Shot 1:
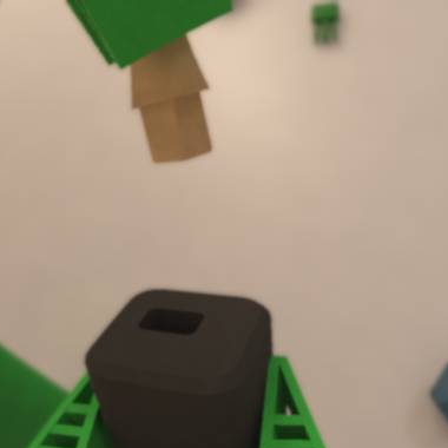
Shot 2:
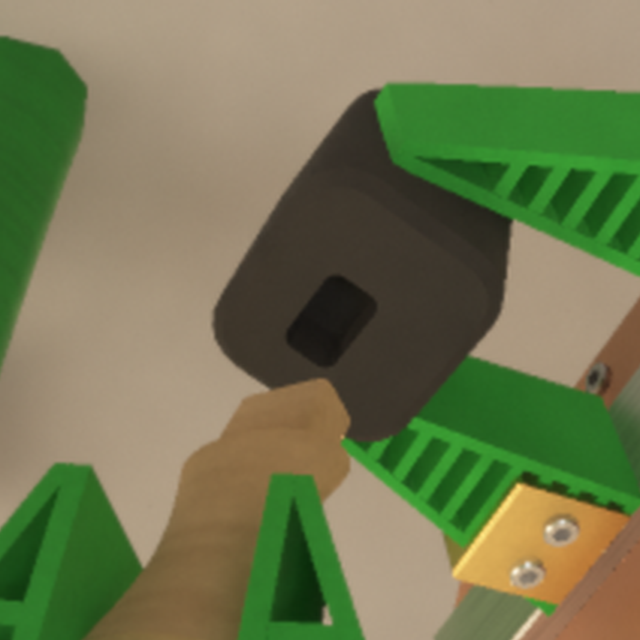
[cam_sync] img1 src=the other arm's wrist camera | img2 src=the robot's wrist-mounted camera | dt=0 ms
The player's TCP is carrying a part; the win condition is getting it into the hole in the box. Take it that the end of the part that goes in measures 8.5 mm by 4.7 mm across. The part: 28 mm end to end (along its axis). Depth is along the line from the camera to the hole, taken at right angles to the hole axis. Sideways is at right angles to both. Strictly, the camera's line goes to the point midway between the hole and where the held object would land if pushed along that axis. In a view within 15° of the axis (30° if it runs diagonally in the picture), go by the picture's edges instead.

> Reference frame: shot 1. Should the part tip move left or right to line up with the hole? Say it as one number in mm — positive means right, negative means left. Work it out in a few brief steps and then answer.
Tip at (182, 157), hole at (171, 320)
Gap along the axis ≈ 24.9 mm
Pushed straight in, it lands at (199, 319)
Its miss has a component of 28.7 px right
Scale that way ≈ 6.55 px/mm
Offset = 28.7 / 6.55 = 4.4 mm
=> -4.4

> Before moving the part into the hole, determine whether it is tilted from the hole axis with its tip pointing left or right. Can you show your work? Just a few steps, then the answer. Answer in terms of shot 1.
Tip at (182, 157)
10 mm back along its center line: (164, 81)
If it were straight, that would be at (177, 79)
The difference has a component of 13.0 px left
At about 8.06 px/mm, that's 13.0 / 8.06 = 1.6 mm
Its tail end leans asin(1.6 / 10) = 9° that way, so its tip points right
=> Right

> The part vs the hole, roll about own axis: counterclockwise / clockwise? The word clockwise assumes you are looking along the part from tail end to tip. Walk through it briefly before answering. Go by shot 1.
Across its tip, its midline runs from (168, 162) to (196, 152)
Matched to the hole, that would run from (174, 161) to (189, 153)
So it's rolled about 31° clockwise
=> Clockwise

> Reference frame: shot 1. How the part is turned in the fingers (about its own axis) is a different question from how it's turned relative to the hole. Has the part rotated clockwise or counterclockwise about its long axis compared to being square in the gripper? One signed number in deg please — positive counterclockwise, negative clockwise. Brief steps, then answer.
Across its tip, its midline runs from (168, 162) to (196, 152)
Square in the fingers, that would run from (165, 162) to (198, 152)
So it's rolled about 22° counterclockwise
=> 22

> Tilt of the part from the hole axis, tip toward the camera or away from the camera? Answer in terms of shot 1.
Toward

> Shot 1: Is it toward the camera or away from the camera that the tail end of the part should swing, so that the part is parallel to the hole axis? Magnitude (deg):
Toward, 8°

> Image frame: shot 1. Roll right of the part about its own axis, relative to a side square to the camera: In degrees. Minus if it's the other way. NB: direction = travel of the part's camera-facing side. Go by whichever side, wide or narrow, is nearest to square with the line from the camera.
33
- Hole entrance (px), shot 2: (330, 322)
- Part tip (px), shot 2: (296, 410)
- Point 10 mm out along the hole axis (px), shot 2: (312, 369)
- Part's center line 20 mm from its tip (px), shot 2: (199, 586)
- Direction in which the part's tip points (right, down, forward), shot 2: [0.17, -0.54, 0.82]
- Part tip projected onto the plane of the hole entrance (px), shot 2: (346, 283)
